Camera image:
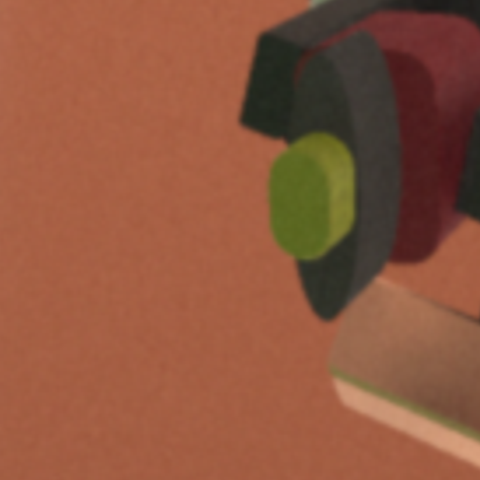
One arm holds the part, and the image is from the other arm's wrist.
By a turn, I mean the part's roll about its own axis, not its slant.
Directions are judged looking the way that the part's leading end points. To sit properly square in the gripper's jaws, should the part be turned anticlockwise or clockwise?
Anticlockwise
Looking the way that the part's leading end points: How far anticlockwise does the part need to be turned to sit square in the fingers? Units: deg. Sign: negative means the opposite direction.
15
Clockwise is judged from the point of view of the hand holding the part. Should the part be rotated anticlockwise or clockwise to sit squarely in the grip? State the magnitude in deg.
Anticlockwise, 15 degrees
